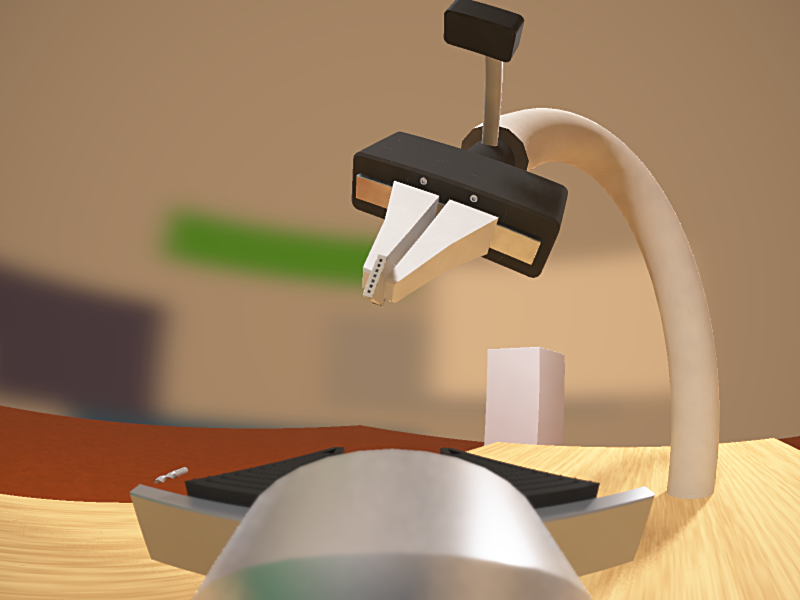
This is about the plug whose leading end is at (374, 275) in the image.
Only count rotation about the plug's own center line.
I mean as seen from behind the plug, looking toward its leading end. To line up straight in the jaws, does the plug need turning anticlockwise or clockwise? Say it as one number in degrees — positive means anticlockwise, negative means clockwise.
5
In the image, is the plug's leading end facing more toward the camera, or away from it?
Toward
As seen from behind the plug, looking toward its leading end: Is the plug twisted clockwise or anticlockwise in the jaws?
Clockwise
